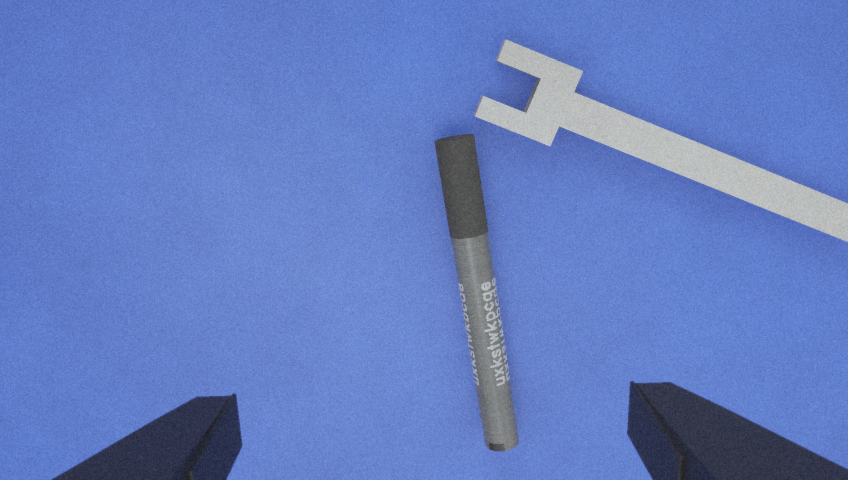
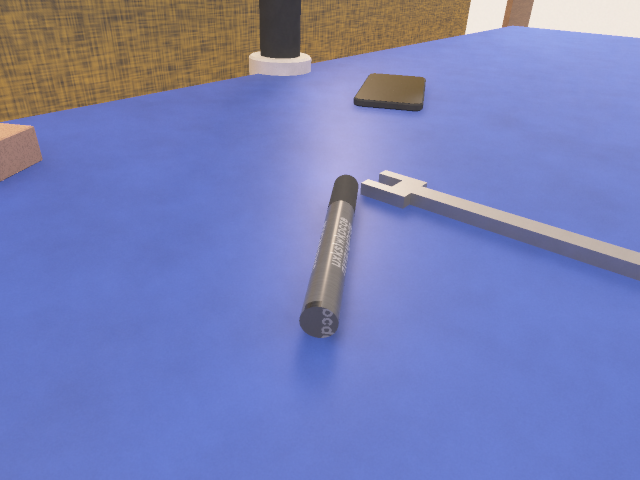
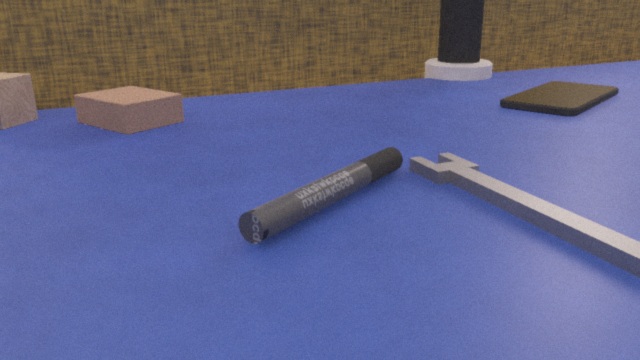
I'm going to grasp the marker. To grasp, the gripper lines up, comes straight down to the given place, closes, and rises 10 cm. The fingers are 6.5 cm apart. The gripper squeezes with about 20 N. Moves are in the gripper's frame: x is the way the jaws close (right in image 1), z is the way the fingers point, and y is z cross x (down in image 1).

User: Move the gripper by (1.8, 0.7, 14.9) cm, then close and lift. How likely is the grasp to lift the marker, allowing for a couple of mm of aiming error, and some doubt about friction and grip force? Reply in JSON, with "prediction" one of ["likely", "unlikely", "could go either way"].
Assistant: {"prediction": "unlikely"}

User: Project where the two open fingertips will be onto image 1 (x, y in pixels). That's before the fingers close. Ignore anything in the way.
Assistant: (390, 232) and (555, 227)

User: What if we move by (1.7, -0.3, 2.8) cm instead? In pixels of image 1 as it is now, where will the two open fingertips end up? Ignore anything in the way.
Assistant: (355, 330) and (668, 320)

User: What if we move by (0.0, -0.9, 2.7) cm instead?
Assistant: (270, 312) and (590, 302)

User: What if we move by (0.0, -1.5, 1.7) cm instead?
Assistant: (254, 302) and (603, 291)
